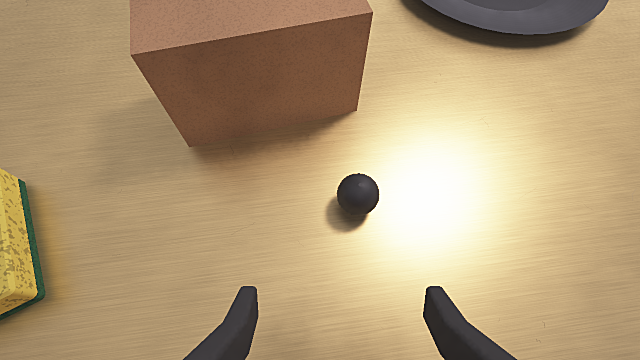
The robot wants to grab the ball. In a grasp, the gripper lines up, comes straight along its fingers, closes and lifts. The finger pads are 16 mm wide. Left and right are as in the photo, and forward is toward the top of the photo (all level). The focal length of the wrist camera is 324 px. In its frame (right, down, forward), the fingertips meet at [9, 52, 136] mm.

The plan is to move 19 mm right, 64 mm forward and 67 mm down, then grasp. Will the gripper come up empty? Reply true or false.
true

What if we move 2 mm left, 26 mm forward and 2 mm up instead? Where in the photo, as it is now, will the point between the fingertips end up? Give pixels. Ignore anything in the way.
[334, 240]

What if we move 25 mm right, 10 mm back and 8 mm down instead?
[397, 329]
